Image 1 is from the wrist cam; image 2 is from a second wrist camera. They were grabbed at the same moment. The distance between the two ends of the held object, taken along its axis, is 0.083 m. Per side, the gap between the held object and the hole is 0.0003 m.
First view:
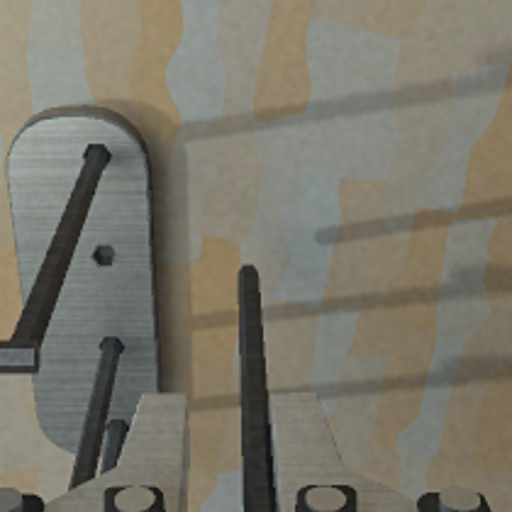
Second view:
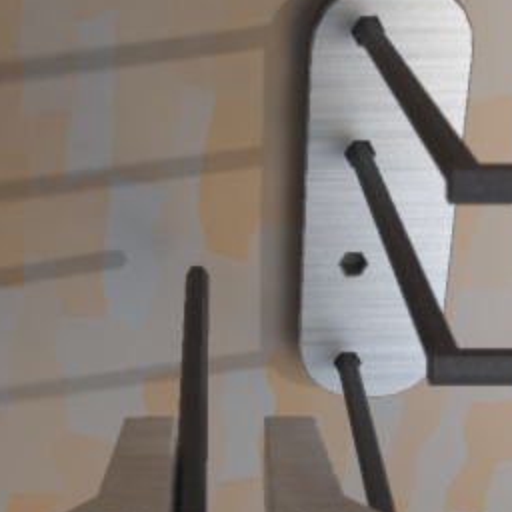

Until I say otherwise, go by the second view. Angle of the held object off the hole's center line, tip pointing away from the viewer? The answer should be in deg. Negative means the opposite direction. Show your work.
Tip at (197, 274)
50 mm back along its center line: (192, 436)
If it were straight, that would be at (192, 425)
The difference has a component of 11.7 px away from the viewer
At about 6.26 px/mm, that's 11.7 / 6.26 = 1.9 mm
Its back end leans asin(1.9 / 50) = 2° that way, so its tip points toward the viewer
Answer: -2
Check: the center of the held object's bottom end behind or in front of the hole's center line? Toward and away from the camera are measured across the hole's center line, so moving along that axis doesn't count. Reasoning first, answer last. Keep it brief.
The second view: tip at (197, 274), hole at (353, 264)
The first view: tip at (248, 273), hole at (104, 256)
Let g be the gap along the axis, d the offset away from the second view's camera, and s the offset to the right in the second view
s ≈ -28.1 mm
In the second view it looks -6.4 mm out along the axis: 0.42 g + 0.9 d + 0.16 s = -6.4
In the first view it looks -4.7 mm out along the axis: 0.42 g - 0.81 d + 0.4 s = -4.7
Solving: g = 6.0 mm, d = -4.9 mm
Answer: in front
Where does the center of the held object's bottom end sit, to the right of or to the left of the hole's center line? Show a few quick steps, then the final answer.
Tip at (197, 274), hole at (353, 264)
Gap along the axis ≈ 6.1 mm
Pushed straight in, it lands at (197, 260)
Its miss has a component of 153.7 px to the left
Scale that way ≈ 5.48 px/mm
Offset = 153.7 / 5.48 = 28.0 mm
Answer: left
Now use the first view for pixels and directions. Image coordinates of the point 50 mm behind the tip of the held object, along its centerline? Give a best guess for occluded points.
(254, 404)
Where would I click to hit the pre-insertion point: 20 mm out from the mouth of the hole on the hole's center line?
(92, 301)
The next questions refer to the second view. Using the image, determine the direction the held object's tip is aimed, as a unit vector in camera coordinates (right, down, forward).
[0.01, -0.51, 0.86]
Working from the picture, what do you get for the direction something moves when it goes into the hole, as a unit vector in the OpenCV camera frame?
[0.01, -0.48, 0.88]
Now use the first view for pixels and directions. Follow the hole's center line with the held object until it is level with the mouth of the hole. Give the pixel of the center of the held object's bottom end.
(247, 260)
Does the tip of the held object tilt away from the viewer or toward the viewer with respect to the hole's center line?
away
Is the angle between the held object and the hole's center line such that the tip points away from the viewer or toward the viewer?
away
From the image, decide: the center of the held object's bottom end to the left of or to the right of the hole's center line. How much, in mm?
right, 28.3 mm
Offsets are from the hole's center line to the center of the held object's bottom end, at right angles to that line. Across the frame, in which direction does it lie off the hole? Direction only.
right
